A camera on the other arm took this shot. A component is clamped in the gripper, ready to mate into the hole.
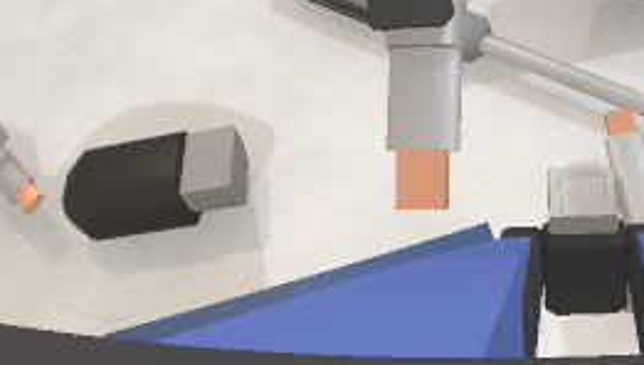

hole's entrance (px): (582, 174)
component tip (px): (422, 209)
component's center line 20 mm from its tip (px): (425, 58)
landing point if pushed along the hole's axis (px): (425, 239)
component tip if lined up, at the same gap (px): (581, 148)
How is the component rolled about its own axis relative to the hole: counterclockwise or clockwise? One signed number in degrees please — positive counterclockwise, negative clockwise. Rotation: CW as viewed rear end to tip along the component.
0
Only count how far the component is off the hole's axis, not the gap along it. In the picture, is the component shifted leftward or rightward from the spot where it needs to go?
It's shifted leftward.
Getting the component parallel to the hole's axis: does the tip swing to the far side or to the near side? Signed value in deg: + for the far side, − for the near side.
+23
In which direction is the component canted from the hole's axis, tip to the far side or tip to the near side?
near side
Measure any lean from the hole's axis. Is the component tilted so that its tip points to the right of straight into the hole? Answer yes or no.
no
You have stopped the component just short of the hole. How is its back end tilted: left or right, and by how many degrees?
Right, 4°
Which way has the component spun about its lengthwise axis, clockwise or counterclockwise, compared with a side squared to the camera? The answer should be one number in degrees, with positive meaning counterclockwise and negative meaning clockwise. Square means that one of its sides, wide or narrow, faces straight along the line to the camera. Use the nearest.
-12
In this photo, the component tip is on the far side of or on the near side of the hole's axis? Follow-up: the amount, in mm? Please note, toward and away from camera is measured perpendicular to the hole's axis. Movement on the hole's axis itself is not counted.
near side, 20.1 mm
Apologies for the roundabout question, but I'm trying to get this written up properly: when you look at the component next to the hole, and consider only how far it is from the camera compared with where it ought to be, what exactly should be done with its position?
Move it farther from the camera
